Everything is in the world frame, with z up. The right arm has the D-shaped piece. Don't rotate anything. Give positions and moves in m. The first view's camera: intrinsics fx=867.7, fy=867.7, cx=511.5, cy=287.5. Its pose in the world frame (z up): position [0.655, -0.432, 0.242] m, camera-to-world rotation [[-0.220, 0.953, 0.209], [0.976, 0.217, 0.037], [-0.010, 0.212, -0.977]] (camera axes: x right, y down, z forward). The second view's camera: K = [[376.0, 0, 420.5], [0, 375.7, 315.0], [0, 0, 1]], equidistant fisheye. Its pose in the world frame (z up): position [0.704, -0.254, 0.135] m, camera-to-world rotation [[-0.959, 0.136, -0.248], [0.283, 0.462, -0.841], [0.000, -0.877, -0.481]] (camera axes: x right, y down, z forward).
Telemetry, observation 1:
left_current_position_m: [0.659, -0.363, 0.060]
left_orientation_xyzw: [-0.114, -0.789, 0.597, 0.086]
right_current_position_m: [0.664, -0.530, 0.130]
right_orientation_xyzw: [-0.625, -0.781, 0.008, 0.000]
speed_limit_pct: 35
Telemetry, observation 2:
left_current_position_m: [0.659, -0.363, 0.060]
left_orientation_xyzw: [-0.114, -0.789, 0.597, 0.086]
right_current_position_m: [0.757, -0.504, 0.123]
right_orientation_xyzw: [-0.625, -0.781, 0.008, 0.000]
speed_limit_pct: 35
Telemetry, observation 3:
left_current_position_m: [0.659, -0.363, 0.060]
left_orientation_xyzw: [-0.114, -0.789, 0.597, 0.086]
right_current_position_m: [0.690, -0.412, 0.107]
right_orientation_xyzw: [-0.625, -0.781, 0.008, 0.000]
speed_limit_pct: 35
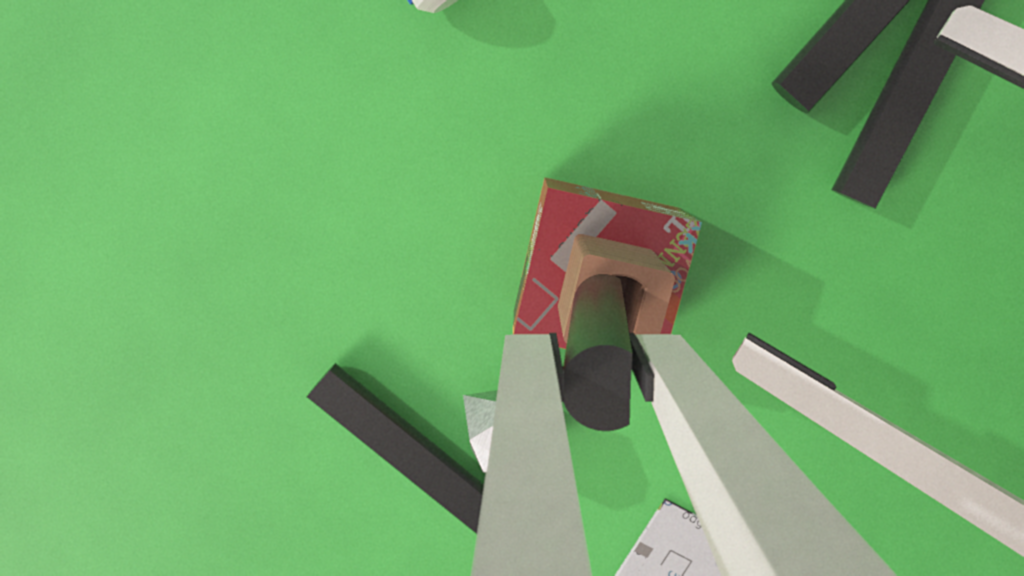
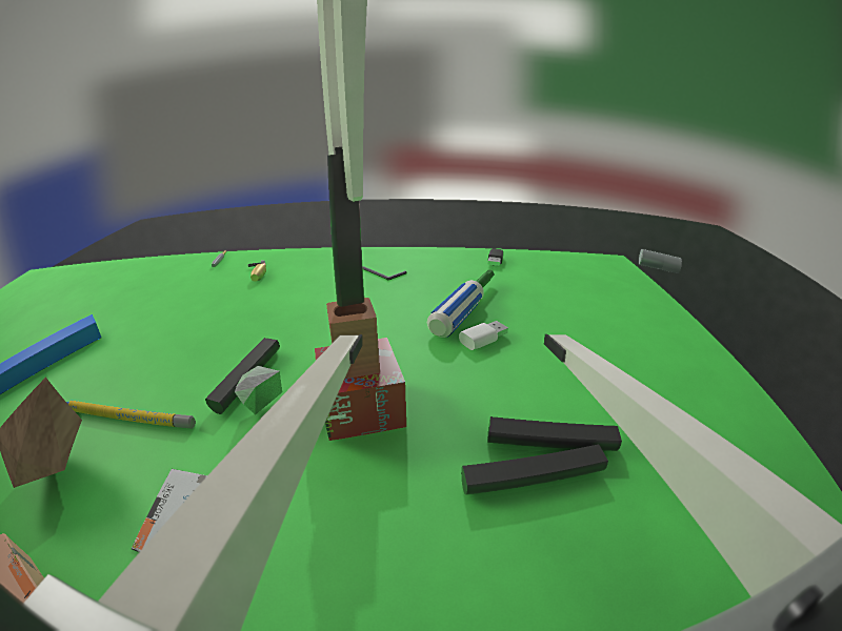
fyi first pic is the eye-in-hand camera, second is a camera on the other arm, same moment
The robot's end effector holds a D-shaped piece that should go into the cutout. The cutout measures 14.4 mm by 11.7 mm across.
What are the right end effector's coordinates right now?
[0.690, -0.412, 0.107]

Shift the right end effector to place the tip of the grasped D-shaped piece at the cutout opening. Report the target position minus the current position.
[0.001, 0.004, -0.002]
